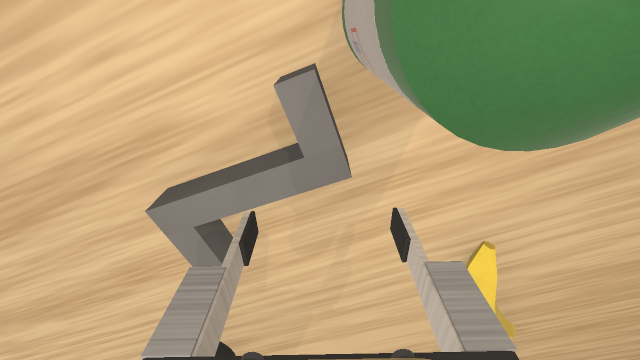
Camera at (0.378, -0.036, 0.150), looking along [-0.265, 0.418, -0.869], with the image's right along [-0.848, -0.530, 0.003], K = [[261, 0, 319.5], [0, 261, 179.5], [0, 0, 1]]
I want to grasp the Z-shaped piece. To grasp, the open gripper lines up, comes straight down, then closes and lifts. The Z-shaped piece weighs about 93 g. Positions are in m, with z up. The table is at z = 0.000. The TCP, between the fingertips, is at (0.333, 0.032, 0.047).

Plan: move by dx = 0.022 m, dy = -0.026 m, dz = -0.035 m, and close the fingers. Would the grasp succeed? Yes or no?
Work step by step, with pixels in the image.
Open fingertips: (253, 133) and (374, 130)
Their height above the table: 0.012 m
Way in: clear.
The fingers overlap it by 0.014 m from their tips.
Width at the pads: 0.025 m
Once gripped, the pads press on it head-on.
Weight: about 93 g
Center of mass: (249, 183), 0.053 m horizontally from the middle of where it's gripped
The pads can hold that.
Answer: Yes

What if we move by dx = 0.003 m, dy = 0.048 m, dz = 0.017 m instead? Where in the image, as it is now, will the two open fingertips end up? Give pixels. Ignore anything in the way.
(206, 301) and (335, 299)

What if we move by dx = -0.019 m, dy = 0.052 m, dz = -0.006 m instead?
(250, 284) and (358, 281)
